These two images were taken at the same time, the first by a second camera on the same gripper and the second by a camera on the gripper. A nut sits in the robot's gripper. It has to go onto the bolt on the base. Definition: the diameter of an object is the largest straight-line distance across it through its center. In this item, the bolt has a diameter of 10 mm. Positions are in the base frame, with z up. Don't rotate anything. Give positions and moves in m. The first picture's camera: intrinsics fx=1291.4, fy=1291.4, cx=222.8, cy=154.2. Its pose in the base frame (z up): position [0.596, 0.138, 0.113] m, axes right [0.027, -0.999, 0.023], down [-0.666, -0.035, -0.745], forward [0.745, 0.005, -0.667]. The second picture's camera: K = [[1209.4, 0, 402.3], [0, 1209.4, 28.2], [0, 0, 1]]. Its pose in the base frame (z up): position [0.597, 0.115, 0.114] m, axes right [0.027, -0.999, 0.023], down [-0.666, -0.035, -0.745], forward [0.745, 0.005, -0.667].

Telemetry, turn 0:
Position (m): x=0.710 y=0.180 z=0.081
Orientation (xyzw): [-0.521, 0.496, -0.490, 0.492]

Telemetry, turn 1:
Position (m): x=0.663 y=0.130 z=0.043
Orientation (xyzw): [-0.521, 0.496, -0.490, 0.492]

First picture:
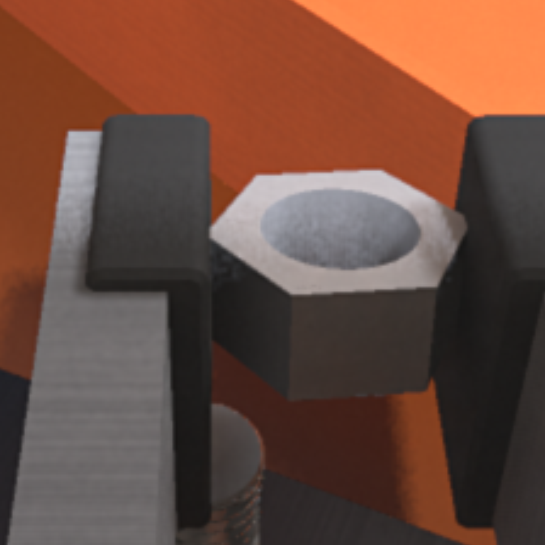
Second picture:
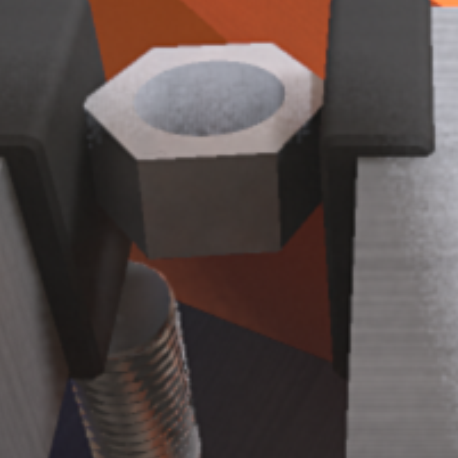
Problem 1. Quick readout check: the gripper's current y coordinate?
0.130
